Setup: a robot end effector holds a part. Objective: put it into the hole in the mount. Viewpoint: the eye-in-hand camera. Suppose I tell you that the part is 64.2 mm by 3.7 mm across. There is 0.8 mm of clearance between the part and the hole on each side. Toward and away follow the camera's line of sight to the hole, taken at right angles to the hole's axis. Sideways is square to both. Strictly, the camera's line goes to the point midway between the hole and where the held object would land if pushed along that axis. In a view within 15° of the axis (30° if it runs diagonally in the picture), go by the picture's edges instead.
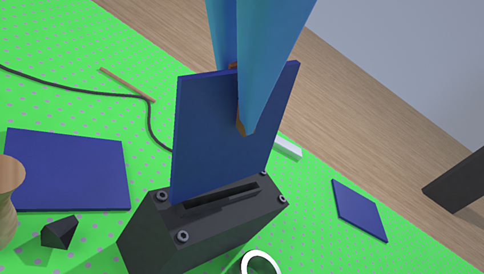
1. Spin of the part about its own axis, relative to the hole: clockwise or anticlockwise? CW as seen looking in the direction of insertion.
clockwise

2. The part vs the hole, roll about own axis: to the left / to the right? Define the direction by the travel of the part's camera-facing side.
left

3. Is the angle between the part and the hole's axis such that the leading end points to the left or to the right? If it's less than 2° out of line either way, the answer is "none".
right

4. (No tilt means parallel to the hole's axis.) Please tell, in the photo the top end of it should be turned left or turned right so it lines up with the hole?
right

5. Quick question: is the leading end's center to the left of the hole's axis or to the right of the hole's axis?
left

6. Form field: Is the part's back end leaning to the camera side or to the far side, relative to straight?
The back end leans 10° to the camera side.

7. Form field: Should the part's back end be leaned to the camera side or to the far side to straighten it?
The back end should be leaned 10° to the far side.

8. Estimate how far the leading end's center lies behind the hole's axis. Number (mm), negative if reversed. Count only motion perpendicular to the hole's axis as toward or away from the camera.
-7.9
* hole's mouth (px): (225, 193)
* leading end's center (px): (220, 184)
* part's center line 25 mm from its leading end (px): (227, 154)
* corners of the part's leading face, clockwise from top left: (168, 200), (261, 167), (264, 171), (171, 205)
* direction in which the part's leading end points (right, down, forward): [-0.19, 0.76, 0.62]
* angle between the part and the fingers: 16°
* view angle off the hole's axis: 48°
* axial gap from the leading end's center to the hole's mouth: 10.0 mm
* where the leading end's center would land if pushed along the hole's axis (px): (212, 194)
